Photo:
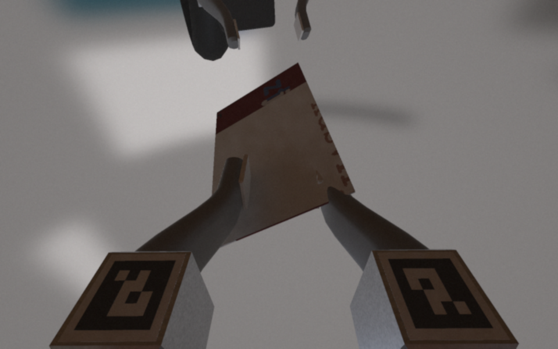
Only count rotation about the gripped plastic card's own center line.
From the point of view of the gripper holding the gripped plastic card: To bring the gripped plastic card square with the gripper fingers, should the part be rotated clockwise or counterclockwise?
clockwise

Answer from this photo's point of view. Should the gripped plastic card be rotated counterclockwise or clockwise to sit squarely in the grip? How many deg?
28° clockwise

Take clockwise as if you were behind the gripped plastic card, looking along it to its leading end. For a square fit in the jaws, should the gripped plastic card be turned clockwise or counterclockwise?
clockwise

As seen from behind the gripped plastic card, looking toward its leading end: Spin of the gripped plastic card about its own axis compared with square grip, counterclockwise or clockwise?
counterclockwise

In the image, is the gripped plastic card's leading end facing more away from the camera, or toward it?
away
